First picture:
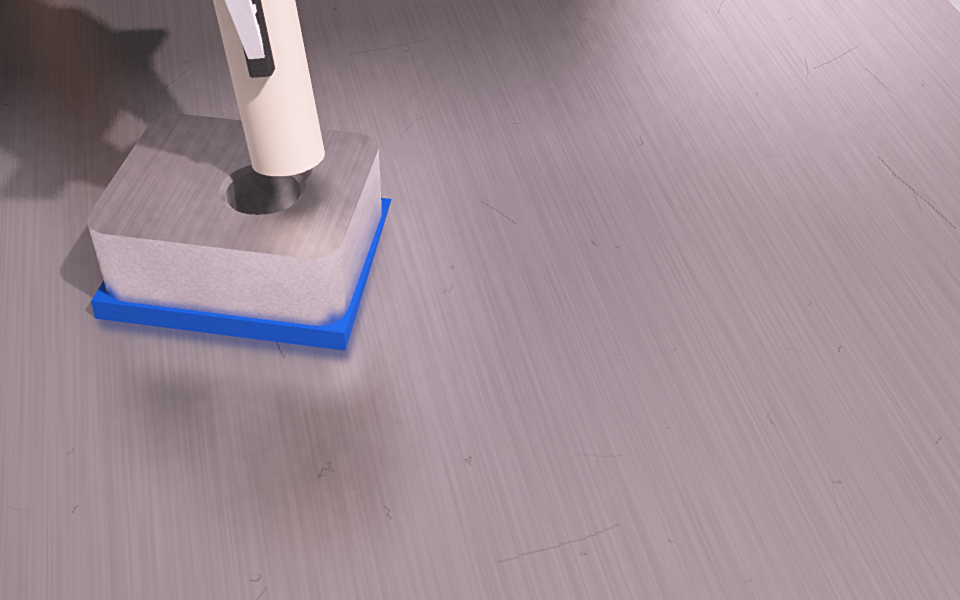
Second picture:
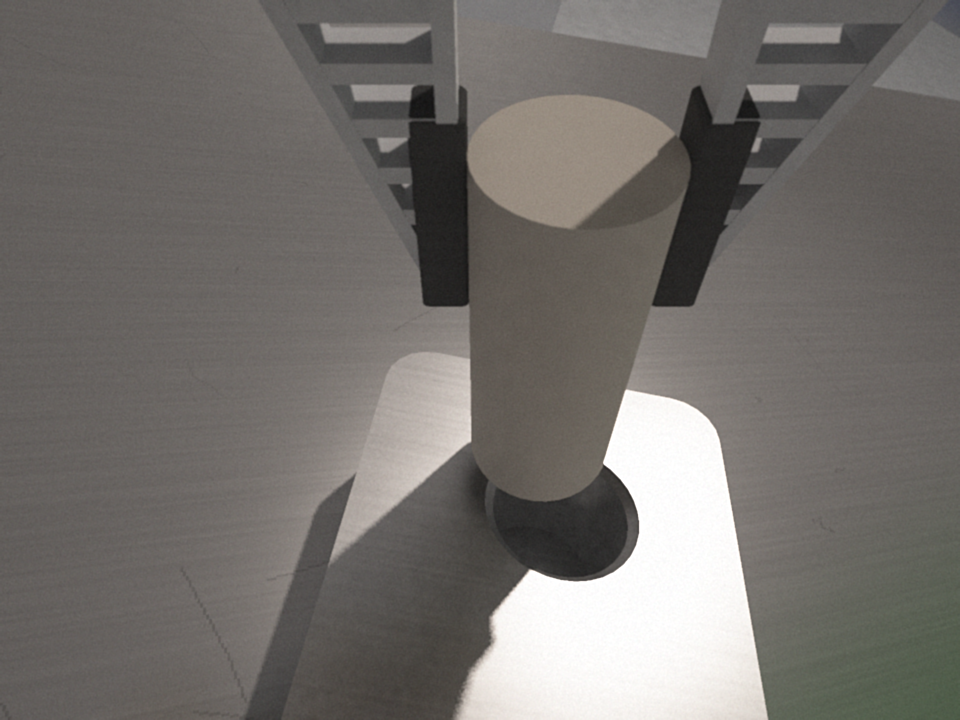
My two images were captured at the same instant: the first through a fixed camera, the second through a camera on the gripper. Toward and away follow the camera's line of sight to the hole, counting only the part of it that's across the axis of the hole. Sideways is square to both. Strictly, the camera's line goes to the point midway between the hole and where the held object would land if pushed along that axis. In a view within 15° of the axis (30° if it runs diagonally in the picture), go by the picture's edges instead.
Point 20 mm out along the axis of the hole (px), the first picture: (256, 145)
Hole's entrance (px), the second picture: (563, 508)
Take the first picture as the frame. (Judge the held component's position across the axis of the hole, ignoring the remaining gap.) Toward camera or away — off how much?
3.9 mm away from the camera.
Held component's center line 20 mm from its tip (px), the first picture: (278, 114)
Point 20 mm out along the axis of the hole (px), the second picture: (588, 450)
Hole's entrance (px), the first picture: (262, 188)
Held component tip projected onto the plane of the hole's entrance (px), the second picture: (529, 466)
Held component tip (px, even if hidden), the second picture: (538, 441)
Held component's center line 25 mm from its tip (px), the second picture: (548, 370)
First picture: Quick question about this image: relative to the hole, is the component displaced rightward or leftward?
It's displaced rightward.
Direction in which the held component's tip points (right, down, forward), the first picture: [0.10, 0.83, 0.55]
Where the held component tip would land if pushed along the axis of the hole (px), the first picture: (291, 179)
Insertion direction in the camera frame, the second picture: [-0.15, 0.70, 0.70]
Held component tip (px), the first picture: (289, 161)
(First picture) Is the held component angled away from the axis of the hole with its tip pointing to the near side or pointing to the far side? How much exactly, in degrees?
Near side, 10°
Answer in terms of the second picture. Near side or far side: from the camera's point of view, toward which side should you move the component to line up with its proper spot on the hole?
Near side
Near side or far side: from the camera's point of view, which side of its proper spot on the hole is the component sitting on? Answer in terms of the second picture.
Far side
